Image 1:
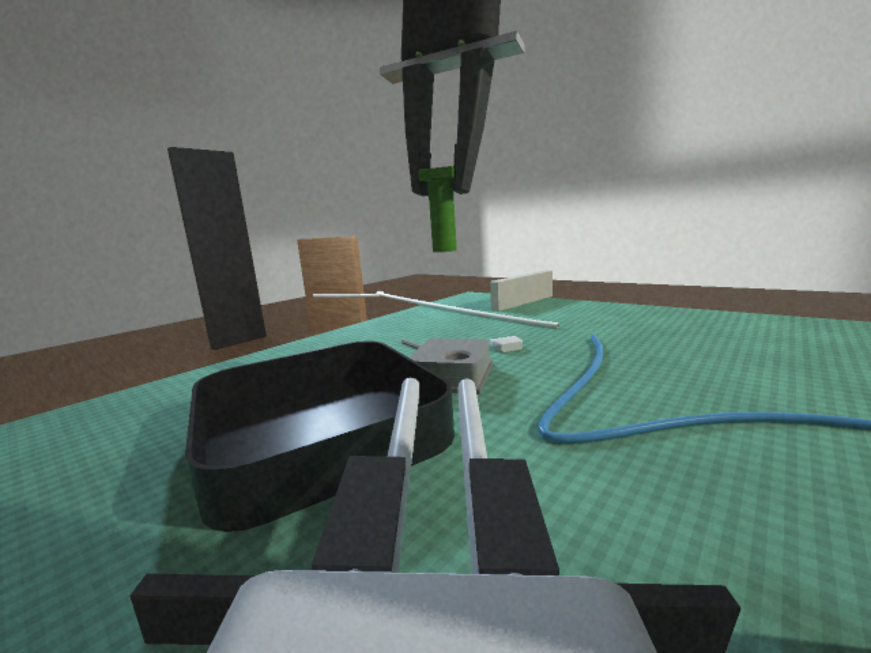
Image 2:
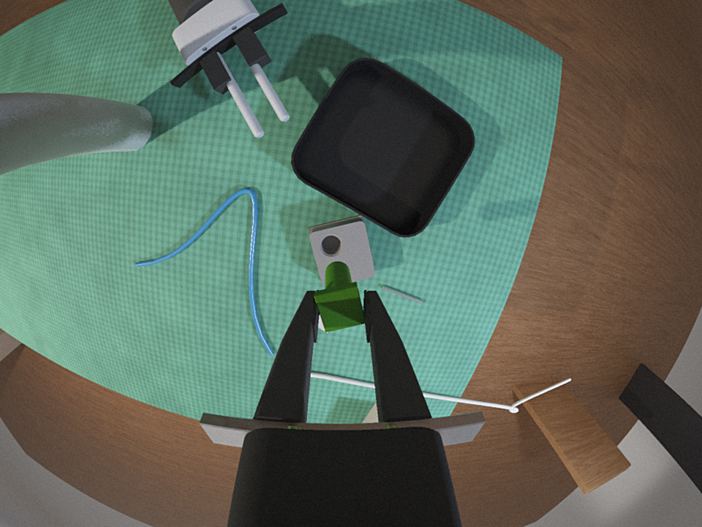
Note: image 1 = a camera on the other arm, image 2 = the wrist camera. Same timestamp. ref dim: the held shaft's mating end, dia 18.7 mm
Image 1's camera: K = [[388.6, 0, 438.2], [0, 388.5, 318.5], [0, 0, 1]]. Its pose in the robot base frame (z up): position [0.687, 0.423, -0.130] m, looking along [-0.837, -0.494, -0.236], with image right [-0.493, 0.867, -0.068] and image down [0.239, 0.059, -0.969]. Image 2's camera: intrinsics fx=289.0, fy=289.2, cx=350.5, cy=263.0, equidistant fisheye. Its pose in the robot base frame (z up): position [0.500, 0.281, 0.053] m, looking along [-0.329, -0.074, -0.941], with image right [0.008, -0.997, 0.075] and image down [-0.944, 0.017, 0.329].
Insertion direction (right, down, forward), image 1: [0.07, 0.97, 0.24]
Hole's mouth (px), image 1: (456, 355)
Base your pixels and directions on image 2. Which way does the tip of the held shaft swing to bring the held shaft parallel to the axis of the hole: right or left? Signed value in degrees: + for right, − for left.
0
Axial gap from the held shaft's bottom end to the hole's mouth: 85.1 mm
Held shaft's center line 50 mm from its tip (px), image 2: (340, 303)
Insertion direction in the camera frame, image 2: [-0.08, -0.33, 0.94]
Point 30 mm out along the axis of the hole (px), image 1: (454, 319)
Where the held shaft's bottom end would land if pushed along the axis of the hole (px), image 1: (451, 355)
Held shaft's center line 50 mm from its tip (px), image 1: (440, 183)
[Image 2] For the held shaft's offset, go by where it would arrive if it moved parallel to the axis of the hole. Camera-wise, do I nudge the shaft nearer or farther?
farther
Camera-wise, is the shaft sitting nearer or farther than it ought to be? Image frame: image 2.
nearer
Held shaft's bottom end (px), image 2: (337, 272)
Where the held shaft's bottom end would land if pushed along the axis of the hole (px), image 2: (334, 243)
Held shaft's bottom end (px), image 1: (444, 251)
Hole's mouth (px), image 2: (331, 245)
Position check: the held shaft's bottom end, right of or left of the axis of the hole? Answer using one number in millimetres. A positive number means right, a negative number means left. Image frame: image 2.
3.9
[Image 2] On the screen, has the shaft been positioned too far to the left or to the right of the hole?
It has been positioned too far to the right.
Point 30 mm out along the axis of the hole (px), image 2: (331, 254)
